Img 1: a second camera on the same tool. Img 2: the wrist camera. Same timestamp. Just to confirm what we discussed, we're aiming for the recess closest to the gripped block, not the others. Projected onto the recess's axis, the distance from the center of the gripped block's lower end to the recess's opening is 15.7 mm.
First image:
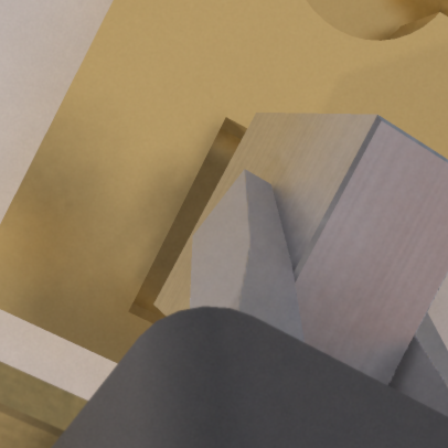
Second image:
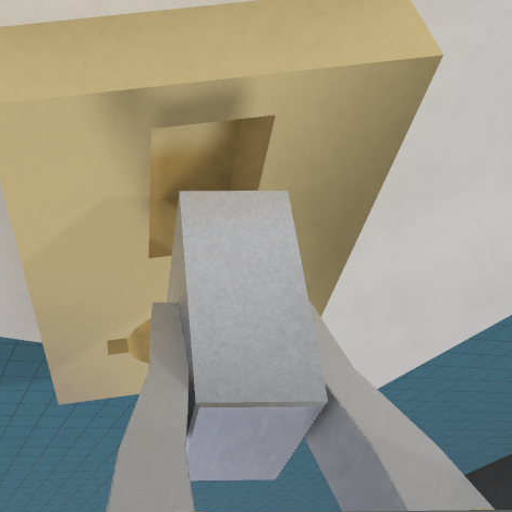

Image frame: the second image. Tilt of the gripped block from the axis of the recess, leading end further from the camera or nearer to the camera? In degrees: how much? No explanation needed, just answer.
further, 2 deg

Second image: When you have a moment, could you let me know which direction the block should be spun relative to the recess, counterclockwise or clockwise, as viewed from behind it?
Counterclockwise

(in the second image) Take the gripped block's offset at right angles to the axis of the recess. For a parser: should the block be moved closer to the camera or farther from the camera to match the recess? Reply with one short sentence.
It should be moved closer to the camera.

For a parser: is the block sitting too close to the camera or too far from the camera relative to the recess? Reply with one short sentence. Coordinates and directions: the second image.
It is too far from the camera.

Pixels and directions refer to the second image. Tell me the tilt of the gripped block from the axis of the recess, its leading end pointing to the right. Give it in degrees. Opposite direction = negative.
7

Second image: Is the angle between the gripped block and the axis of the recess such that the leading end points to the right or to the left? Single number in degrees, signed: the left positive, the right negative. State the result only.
-7
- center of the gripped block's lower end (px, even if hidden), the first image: [250, 233]
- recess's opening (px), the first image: [231, 241]
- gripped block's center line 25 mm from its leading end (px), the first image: [298, 252]
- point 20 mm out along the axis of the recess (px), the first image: [253, 250]
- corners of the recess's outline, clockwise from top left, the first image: [226, 116], [330, 172], [235, 363], [128, 311]
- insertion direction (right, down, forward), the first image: [-0.16, -0.06, 0.99]
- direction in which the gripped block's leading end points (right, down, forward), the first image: [-0.26, -0.12, 0.96]
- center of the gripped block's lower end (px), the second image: [219, 250]
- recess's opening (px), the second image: [204, 195]
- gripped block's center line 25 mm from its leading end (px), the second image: [229, 336]
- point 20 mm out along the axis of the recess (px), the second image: [220, 256]
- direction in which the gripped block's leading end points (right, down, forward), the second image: [-0.01, -0.85, 0.53]
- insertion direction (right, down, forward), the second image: [-0.14, -0.84, 0.52]
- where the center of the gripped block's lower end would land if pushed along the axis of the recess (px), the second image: [207, 202]
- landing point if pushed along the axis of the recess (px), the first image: [233, 227]

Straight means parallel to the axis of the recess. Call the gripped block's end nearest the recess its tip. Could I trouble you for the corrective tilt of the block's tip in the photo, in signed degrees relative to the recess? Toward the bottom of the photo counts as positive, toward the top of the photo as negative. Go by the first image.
+3°

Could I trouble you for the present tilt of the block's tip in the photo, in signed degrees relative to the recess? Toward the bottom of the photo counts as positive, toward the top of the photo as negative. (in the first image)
-3°
